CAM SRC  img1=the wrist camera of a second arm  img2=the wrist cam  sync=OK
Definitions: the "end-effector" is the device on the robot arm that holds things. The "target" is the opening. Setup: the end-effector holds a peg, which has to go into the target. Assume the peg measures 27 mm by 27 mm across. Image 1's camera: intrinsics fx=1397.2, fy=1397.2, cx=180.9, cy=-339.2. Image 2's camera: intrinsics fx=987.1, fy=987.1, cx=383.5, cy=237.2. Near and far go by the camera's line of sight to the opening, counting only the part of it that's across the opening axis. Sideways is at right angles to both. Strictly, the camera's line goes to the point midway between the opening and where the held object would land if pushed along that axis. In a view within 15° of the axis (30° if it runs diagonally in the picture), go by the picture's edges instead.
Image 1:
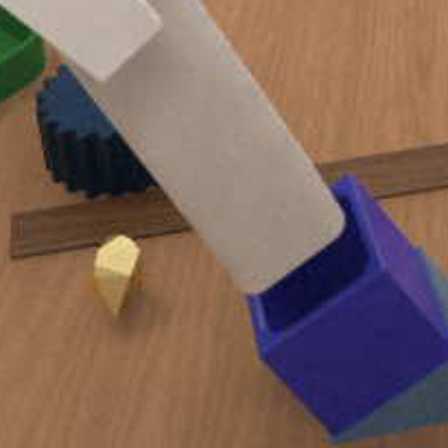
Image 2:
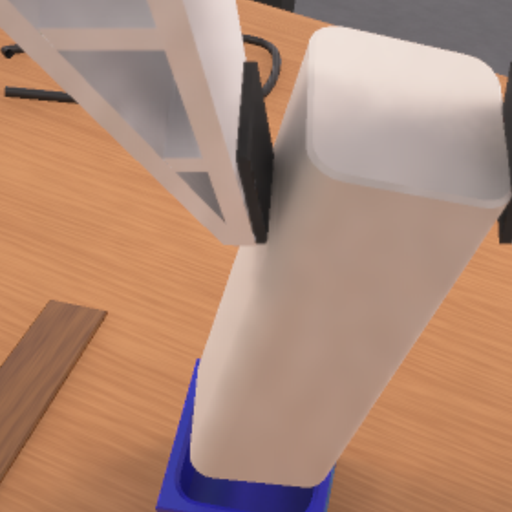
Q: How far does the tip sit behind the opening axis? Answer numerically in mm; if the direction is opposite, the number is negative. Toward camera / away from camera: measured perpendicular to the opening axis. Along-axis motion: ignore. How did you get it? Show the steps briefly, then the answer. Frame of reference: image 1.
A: Image 1: tip at (276, 222), opening at (305, 259)
Image 2: tip at (262, 418), opening at (255, 444)
Let g be the gap along the axis, d the offset away from image 1's camera, and s the offset to the right in image 1
s ≈ 0.4 mm
In image 1 it looks 9.6 mm out along the axis: 0.8 g + 0.6 d = 9.6
In image 2 it looks 1.1 mm across the axis (right is positive): -0.99 d - 0.11 s = 1.1
Solving: g = 12.9 mm, d = -1.2 mm
Answer: -1.2
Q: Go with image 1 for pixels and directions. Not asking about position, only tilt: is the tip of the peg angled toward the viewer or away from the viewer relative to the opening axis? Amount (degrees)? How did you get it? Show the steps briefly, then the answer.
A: Tip at (276, 222)
50 mm back along its center line: (171, 79)
If it were straight, that would be at (140, 69)
The difference has a component of 23.8 px toward the viewer
At about 2.34 px/mm, that's 23.8 / 2.34 = 10.2 mm
Its back end leans asin(10.2 / 50) = 12° that way, so its tip points away from the viewer
Answer: 12 deg away
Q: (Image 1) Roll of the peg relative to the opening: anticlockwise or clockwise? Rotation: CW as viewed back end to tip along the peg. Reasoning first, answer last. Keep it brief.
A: Across its tip, its midline runs from (228, 257) to (323, 188)
Matched to the opening, that would run from (225, 251) to (327, 194)
So it's rolled about 9° anticlockwise
Answer: anticlockwise
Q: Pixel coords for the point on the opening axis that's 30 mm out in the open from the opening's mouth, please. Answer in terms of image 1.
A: (227, 171)
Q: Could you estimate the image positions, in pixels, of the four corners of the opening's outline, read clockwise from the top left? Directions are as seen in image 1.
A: (247, 252), (342, 186), (370, 267), (266, 338)
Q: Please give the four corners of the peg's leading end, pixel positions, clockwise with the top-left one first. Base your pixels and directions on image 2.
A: (202, 353), (325, 369), (324, 487), (190, 473)
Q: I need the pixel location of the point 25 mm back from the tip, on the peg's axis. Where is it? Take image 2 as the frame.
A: (291, 357)
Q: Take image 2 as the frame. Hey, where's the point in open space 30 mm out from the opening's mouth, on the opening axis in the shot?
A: (256, 388)
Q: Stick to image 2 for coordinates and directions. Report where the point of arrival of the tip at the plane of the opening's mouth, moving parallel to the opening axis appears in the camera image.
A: (261, 441)
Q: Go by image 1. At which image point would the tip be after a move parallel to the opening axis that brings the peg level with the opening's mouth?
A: (309, 260)
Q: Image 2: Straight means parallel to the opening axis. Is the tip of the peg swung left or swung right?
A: It's swung left.
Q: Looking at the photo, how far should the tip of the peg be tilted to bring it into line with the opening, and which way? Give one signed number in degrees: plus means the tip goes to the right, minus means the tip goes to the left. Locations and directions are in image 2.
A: 11°
